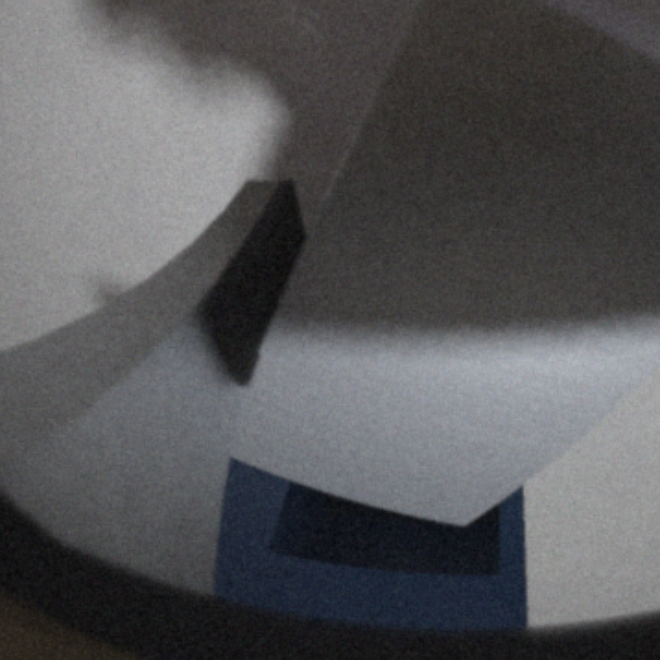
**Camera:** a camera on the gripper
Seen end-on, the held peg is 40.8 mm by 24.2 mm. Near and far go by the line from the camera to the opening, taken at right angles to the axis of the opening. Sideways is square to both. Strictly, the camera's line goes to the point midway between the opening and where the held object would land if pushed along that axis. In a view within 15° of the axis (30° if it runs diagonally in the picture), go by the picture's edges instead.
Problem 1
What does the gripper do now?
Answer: Tilt the held peg's rear end 26.1° left and 13.6° away from the camera, pivoting on its leading end. Then guide it straight in.
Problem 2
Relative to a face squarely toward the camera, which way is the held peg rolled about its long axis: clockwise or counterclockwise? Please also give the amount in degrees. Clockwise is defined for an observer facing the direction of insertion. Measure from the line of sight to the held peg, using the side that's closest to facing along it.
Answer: counterclockwise, 22.2°
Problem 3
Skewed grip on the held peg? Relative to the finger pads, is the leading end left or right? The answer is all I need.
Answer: left
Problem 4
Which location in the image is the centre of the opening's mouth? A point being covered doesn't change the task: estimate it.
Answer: (388, 512)
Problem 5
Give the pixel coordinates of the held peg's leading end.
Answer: (355, 438)
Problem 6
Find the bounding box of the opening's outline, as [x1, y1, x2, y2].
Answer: [268, 449, 499, 575]
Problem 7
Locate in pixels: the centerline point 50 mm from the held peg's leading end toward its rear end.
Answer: (498, 247)
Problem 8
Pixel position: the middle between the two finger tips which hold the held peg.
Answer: (486, 207)
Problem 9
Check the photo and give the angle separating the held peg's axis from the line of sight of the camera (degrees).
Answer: 32.9°
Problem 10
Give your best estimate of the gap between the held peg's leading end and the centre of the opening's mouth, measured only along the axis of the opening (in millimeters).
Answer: 31.6 mm
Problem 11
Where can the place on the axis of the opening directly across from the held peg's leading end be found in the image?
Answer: (361, 436)
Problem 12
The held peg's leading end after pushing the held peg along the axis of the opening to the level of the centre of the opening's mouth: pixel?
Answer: (383, 513)
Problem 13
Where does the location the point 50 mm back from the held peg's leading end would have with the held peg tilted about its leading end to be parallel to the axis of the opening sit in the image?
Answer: (288, 197)
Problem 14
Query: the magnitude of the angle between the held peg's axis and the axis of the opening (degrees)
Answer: 29.2°
